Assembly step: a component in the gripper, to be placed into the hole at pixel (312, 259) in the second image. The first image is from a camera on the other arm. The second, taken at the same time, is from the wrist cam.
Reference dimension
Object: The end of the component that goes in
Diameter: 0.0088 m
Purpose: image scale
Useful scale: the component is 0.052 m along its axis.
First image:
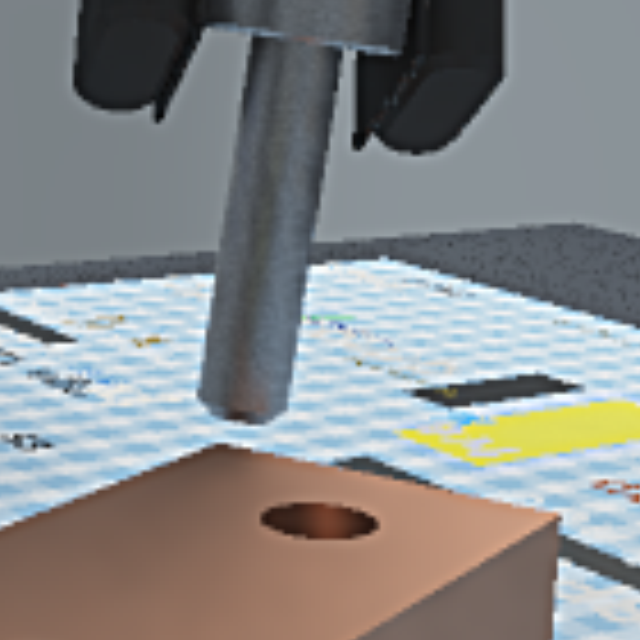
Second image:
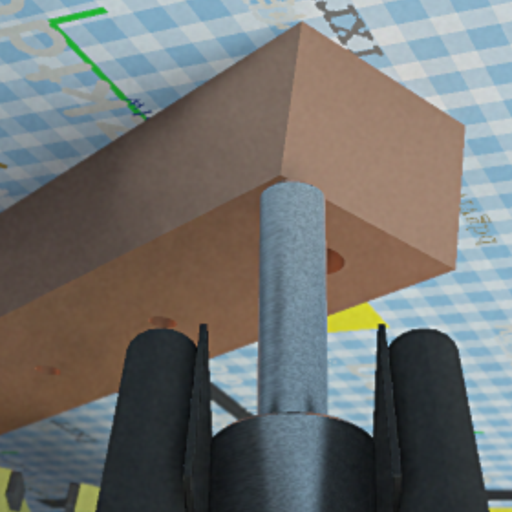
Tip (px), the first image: [239, 417]
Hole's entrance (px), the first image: [319, 521]
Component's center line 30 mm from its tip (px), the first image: [287, 107]
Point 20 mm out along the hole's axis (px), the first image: [332, 289]
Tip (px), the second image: [292, 191]
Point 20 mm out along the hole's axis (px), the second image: [297, 380]
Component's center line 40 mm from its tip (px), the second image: [292, 471]
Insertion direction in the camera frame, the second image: [0.12, -0.90, 0.43]
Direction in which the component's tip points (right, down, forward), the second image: [0.00, -0.88, 0.48]
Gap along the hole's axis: 2.4 mm
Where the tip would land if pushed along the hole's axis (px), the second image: [294, 175]
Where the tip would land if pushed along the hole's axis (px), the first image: [238, 441]

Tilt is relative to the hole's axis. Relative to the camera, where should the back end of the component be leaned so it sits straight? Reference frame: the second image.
Away from the camera

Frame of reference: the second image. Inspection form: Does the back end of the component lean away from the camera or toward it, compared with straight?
The back end leans 4° toward the camera.

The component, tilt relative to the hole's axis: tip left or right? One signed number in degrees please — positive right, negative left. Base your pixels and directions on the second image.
-6

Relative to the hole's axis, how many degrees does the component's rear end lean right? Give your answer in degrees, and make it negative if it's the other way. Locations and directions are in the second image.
+6

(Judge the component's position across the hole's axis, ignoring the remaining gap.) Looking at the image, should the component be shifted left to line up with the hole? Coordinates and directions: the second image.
No

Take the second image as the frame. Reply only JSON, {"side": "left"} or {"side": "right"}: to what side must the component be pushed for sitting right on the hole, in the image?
{"side": "right"}

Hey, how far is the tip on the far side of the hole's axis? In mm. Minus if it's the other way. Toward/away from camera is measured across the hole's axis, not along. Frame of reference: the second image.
-24.4

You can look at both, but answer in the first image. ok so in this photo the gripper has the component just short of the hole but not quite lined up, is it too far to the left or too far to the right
too far to the left
